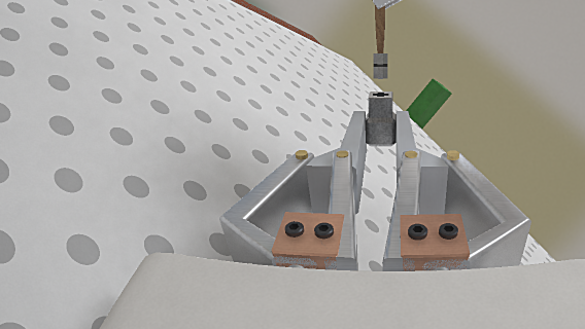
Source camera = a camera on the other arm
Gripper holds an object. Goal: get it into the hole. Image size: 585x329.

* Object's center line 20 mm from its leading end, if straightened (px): (380, 35)
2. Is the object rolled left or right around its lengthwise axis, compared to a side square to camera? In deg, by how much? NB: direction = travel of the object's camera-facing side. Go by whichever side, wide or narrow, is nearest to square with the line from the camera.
Unclear from this view: somewhere between 20.0° left and 14.0° right. A closer look or another angle would help.
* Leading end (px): (380, 78)
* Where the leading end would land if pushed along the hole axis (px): (380, 95)
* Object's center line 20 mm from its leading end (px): (380, 34)
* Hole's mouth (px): (380, 94)
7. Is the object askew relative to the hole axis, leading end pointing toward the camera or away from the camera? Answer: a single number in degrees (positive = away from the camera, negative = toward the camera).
-8.6
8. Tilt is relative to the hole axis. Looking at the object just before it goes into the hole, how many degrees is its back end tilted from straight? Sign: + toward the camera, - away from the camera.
-8.6°
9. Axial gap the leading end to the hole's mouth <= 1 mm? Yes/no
No
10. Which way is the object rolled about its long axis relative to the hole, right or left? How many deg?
Can't tell exactly from this view: probably between 30.0° left and 4.0° right. A closer look or another angle would help.
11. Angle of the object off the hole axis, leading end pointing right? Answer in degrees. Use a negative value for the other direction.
0.0
